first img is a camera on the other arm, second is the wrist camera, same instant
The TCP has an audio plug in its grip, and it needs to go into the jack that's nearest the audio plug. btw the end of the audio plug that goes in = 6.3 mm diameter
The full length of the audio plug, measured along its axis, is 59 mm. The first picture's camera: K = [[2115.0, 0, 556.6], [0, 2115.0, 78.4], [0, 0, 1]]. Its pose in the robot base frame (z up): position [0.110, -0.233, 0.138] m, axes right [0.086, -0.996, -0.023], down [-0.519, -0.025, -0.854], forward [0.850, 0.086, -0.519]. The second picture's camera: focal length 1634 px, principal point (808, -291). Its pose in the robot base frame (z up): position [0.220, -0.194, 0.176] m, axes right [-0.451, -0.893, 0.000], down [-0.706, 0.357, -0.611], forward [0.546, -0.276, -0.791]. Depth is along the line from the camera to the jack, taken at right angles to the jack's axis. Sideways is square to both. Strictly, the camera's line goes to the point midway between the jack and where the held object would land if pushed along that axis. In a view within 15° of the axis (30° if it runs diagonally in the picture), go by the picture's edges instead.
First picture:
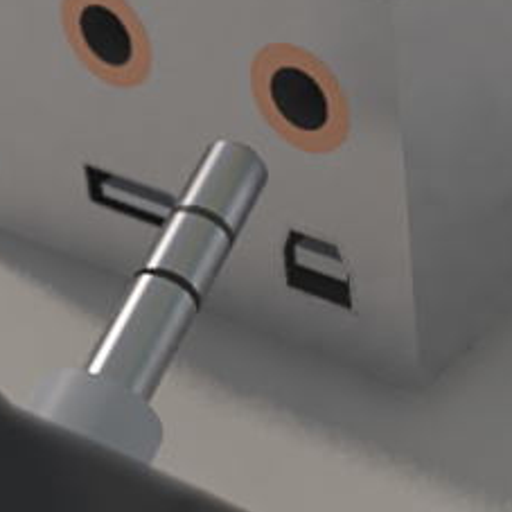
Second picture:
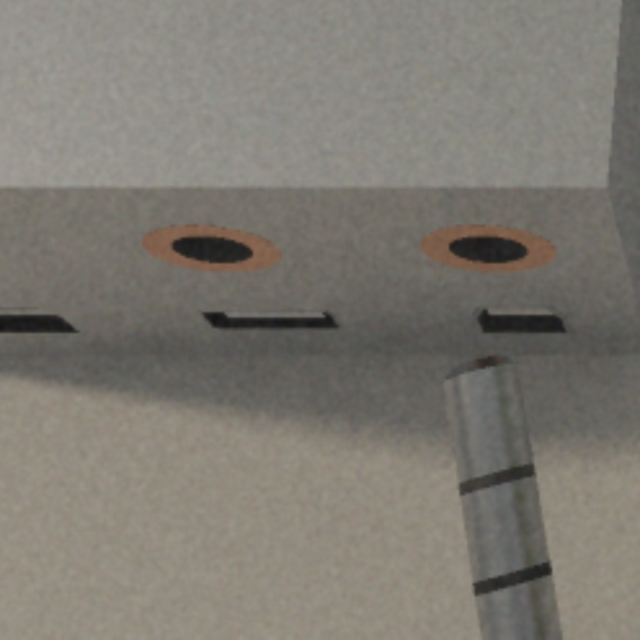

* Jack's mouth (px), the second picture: (488, 249)
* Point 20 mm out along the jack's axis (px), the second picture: (459, 494)
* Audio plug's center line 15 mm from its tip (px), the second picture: (508, 551)
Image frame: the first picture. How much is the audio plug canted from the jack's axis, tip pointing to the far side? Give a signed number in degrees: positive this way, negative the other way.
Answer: 1.9
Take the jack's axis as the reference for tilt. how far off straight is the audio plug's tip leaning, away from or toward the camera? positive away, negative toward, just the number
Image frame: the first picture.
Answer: +1.9°
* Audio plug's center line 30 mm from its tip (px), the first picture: (100, 412)
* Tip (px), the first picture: (240, 159)
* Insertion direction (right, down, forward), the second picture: [0.00, -0.79, 0.61]
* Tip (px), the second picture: (478, 361)
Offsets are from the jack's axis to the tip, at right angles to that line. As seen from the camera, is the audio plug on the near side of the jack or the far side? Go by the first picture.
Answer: far
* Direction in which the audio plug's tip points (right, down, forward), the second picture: [-0.25, -0.88, 0.41]
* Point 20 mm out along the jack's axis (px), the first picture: (160, 202)
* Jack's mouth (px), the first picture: (299, 98)
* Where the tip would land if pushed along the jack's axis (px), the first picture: (300, 113)
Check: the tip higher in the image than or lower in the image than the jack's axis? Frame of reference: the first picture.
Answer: Lower
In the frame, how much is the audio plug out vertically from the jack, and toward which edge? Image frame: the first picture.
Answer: 1.2 mm, toward the bottom edge
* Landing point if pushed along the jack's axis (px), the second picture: (491, 255)
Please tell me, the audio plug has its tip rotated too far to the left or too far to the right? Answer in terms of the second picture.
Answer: Too far to the left.
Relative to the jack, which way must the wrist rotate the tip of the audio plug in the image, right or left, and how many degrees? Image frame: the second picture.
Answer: Right, 16.5 degrees
